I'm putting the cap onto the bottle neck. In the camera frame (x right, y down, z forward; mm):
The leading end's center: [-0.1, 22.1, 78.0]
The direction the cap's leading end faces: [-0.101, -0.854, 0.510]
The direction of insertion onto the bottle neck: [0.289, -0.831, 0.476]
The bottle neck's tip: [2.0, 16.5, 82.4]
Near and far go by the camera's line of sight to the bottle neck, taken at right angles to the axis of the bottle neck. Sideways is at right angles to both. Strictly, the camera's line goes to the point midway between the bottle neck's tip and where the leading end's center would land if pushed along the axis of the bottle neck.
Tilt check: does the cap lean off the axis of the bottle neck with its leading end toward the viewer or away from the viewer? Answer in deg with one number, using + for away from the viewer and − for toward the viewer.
2.9
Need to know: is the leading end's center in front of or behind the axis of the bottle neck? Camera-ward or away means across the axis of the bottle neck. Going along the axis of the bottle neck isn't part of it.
In front
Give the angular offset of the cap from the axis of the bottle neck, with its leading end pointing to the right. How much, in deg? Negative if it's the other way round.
-22.4
